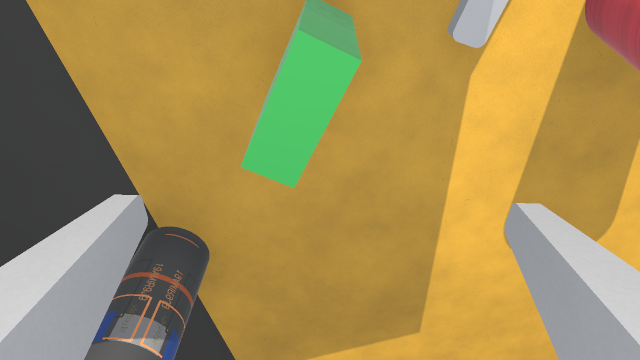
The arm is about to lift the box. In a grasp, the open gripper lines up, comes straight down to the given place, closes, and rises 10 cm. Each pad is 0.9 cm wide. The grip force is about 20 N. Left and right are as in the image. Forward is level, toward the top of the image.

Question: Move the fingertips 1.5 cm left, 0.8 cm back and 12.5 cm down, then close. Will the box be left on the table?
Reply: No

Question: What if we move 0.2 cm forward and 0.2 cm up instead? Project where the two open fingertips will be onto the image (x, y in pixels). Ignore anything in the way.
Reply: [140, 205] and [512, 213]
